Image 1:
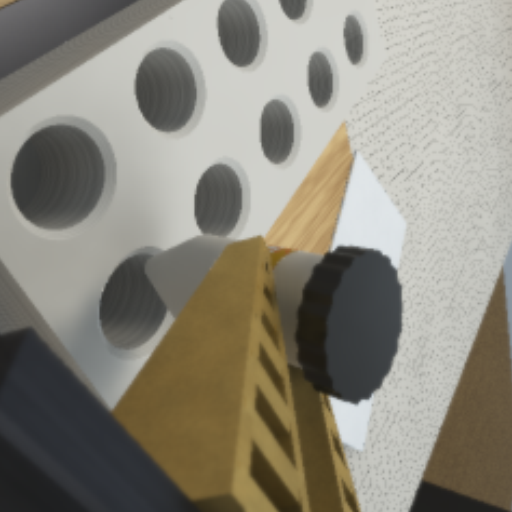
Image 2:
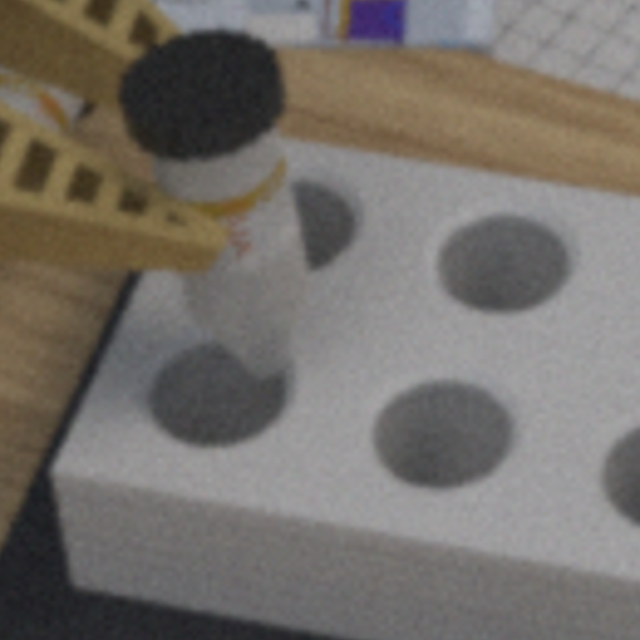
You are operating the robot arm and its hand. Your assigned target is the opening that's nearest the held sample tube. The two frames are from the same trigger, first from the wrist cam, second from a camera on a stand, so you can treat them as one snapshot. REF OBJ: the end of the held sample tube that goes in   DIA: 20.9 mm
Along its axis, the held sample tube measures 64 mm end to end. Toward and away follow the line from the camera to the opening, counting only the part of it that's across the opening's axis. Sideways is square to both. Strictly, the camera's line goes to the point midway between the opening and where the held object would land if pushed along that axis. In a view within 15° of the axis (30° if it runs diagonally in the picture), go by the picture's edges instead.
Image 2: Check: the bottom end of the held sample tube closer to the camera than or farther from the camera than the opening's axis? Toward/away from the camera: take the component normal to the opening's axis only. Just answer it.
Farther
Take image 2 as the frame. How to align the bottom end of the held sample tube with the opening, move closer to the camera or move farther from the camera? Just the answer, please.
Closer
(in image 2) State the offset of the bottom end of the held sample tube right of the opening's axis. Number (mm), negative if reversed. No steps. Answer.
8.5
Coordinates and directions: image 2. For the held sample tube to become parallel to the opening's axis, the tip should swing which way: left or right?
Left
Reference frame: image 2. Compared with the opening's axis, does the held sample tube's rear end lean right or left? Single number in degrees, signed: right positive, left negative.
-5
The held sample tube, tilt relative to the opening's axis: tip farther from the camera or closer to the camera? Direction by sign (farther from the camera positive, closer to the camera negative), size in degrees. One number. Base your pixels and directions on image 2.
-6
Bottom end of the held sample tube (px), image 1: (153, 266)
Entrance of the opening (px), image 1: (143, 301)
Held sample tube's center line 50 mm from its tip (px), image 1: (307, 308)
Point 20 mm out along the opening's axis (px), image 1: (202, 315)
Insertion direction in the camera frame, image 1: [-0.83, 0.03, 0.56]
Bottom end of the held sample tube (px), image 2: (266, 368)
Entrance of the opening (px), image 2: (217, 385)
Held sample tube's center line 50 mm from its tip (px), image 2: (214, 144)
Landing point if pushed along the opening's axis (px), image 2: (266, 370)
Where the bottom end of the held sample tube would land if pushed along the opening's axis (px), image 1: (151, 266)
